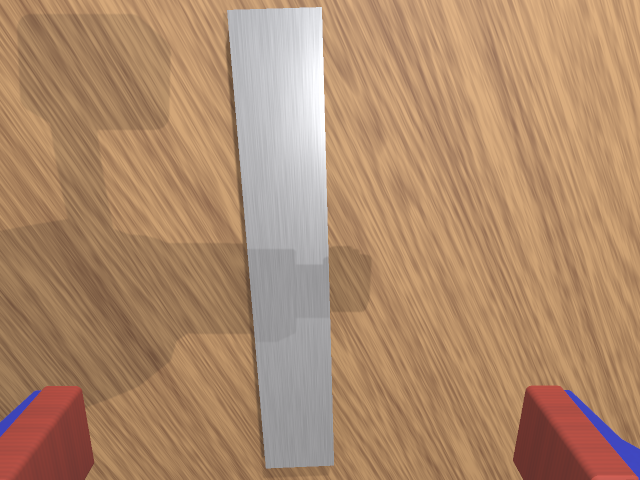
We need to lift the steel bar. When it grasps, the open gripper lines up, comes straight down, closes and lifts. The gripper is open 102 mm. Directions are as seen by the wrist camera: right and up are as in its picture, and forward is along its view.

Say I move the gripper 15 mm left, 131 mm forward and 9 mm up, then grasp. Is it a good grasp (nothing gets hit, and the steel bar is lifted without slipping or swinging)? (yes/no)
no

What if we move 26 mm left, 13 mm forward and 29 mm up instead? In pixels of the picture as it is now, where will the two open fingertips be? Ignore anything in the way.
(14, 294) and (400, 296)

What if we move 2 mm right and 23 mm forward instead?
(136, 393) and (491, 393)
